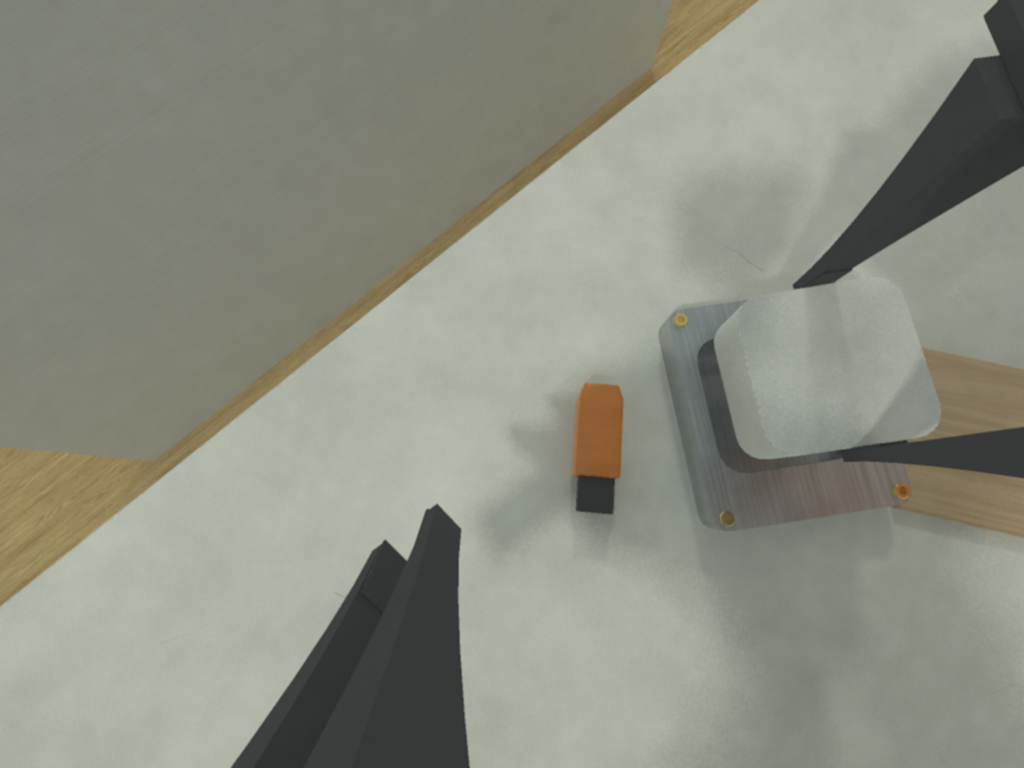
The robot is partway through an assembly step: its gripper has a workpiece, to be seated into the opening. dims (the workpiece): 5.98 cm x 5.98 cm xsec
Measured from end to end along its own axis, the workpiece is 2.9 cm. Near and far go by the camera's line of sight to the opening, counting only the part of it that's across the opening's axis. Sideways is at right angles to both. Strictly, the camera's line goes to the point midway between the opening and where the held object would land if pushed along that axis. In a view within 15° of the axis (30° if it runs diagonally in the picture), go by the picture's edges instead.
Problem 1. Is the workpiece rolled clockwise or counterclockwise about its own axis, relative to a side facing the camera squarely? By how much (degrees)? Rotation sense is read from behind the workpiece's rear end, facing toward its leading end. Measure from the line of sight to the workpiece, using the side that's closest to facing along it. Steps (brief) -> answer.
Across its leading end, its midline runs from (779, 312) to (817, 451)
Square to the camera, that would run from (762, 317) to (836, 446)
So it's rolled about 15° clockwise
=> Clockwise, 15 deg
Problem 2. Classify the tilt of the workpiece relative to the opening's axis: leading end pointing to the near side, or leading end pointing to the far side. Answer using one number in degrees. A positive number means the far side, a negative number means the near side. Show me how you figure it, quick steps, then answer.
If it were straight, the workpiece would be seen about 32° from end-on
It's seen about 26° from end-on
Its rear end leans 32 - 26 = 6° to the near side, so its leading end points to the far side
=> 6
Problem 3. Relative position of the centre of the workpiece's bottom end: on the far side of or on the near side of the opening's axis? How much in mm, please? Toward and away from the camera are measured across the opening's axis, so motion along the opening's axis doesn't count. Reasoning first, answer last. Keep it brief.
Leading end at (798, 380), opening at (775, 397)
Gap along the axis ≈ 14.0 mm
Pushed straight in, it lands at (780, 387)
Its miss has a component of 9.4 px to the far side
Scale that way ≈ 2.17 px/mm
Offset = 9.4 / 2.17 = 4.3 mm
=> Far side, 4.3 mm
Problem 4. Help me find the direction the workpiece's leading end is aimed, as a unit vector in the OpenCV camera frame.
[0.11, 0.19, 0.98]
